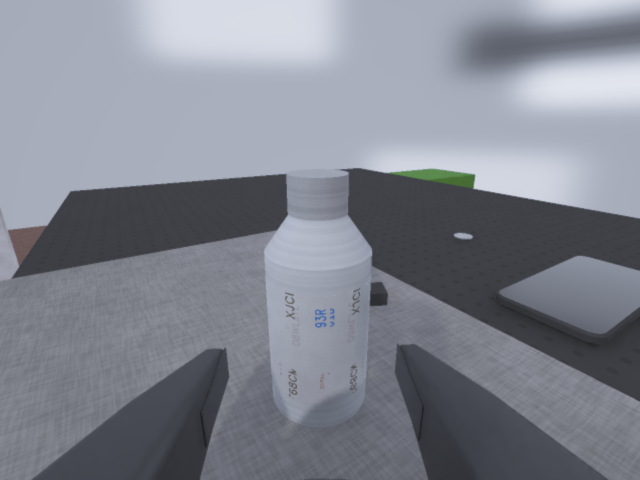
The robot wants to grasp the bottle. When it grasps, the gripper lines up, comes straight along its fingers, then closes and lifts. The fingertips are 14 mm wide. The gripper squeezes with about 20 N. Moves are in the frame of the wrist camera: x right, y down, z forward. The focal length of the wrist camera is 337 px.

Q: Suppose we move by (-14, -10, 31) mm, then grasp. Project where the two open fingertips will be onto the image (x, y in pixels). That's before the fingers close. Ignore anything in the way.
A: (216, 318) and (353, 316)

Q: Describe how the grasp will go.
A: A finger hits the bottle on the way in.

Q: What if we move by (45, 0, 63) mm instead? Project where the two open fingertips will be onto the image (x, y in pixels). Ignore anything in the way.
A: (334, 323) and (447, 320)

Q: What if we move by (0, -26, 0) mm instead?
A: (227, 297) and (395, 294)

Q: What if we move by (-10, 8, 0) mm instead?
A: (203, 381) and (371, 377)

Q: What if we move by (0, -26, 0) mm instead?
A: (227, 297) and (395, 294)

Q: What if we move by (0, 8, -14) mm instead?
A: (217, 398) and (404, 393)

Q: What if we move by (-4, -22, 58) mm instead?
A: (248, 288) and (366, 286)

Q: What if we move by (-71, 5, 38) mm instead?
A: (110, 346) and (242, 343)

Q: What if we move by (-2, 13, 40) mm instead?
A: (244, 360) and (375, 357)
